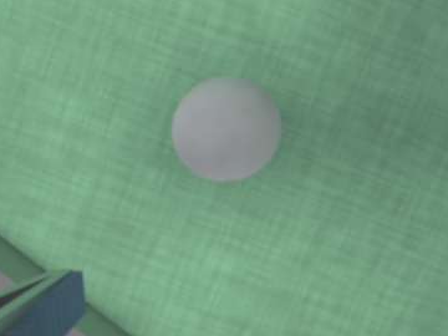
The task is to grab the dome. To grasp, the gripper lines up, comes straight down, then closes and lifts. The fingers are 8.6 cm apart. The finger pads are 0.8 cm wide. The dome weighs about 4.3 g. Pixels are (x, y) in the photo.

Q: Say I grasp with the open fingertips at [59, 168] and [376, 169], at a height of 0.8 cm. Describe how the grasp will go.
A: It slips out of the fingers as they lift.
